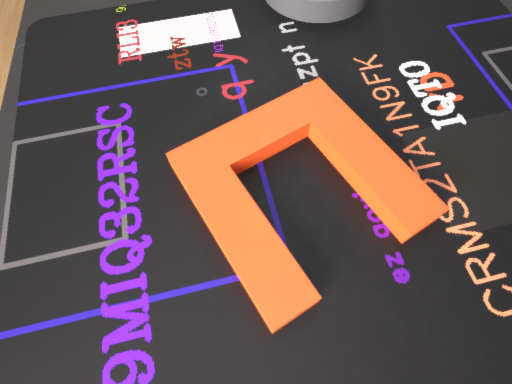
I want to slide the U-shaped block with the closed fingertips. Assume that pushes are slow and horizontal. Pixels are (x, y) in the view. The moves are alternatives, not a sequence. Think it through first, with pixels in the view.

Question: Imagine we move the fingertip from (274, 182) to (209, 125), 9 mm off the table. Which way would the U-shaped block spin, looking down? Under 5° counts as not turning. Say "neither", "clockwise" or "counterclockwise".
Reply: Center of mass: (290, 174)
Looking along the push, its line passes 11 mm left of the center of mass.
Pushing on the left turns it clockwise.
Answer: clockwise

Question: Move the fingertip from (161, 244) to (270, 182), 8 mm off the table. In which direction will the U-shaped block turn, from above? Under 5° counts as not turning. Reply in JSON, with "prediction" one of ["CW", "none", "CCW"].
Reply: Center of mass: (290, 174)
Looking along the push, its line passes 1 mm left of the center of mass.
That leaves almost no lever to turn it.
Answer: {"prediction": "none"}

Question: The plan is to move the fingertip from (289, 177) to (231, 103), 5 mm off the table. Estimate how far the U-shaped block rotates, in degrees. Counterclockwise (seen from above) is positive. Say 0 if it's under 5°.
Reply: Center of mass: (290, 174)
Looking along the push, its line passes 1 mm left of the center of mass.
That leaves almost no lever to turn it.
Answer: 0

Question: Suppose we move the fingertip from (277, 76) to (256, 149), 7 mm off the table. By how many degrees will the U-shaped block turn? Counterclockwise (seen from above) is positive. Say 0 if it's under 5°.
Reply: Center of mass: (290, 174)
Looking along the push, its line passes 23 mm right of the center of mass.
Pushing on the right turns it counterclockwise.
Answer: 13

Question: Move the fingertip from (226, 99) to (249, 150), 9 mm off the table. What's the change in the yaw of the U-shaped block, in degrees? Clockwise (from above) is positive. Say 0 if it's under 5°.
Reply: Center of mass: (290, 174)
Looking along the push, its line passes 17 mm right of the center of mass.
Pushing on the right turns it counterclockwise.
Answer: -9

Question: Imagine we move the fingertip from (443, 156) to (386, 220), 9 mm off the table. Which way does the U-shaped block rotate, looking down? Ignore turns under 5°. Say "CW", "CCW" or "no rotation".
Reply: Center of mass: (290, 174)
Looking along the push, its line passes 54 mm left of the center of mass.
Pushing on the left turns it clockwise.
Answer: CW
